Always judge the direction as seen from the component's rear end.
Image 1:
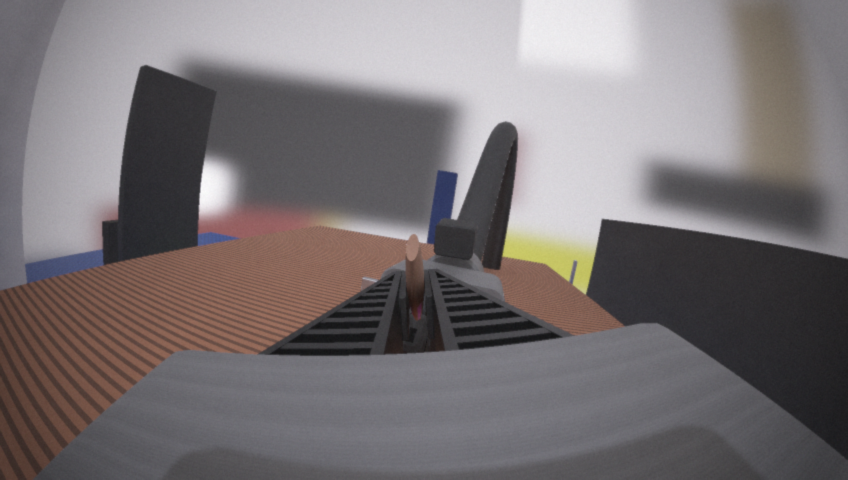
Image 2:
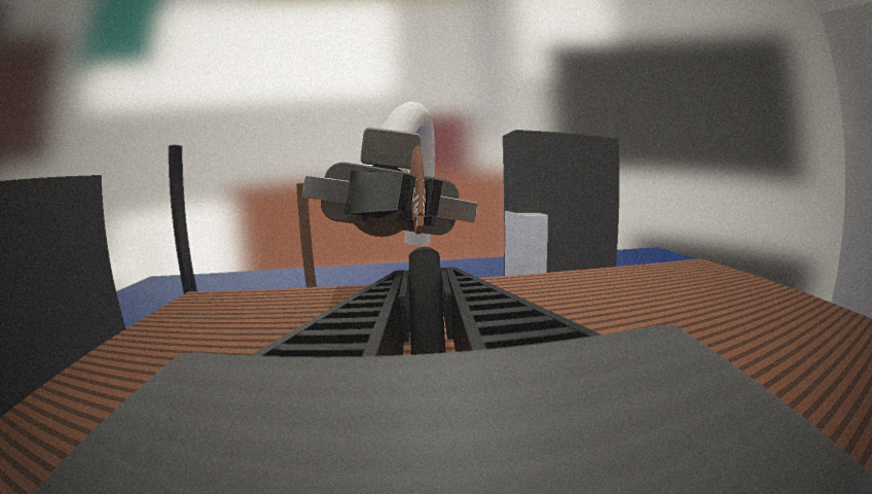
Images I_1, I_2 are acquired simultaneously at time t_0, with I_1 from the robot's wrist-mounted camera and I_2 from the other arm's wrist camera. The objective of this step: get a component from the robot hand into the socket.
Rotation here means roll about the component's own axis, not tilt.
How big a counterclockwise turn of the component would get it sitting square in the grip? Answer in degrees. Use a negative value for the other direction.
7
